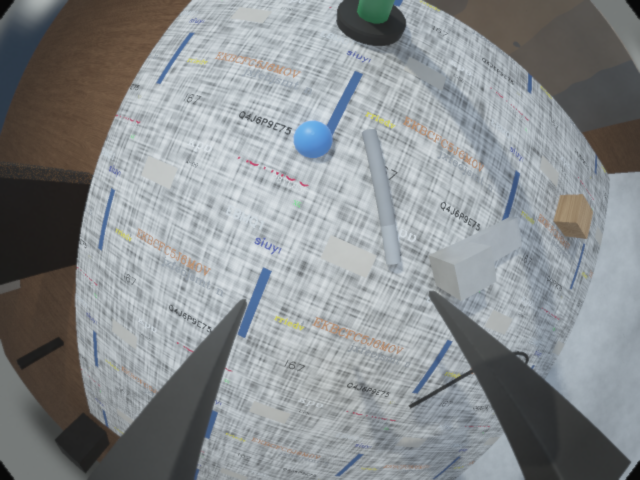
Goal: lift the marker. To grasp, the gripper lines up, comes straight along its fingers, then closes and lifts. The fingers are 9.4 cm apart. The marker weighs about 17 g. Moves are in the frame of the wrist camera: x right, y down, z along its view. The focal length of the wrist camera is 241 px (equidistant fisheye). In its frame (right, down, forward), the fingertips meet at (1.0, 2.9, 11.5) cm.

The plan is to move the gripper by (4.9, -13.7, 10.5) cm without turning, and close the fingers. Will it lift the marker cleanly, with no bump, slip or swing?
No.

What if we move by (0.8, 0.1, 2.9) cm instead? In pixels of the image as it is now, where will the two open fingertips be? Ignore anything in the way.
(273, 292) and (420, 285)

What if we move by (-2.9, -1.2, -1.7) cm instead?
(177, 281) and (385, 278)

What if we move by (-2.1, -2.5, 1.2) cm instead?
(217, 250) and (386, 244)

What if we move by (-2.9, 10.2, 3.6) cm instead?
(237, 408) and (356, 409)
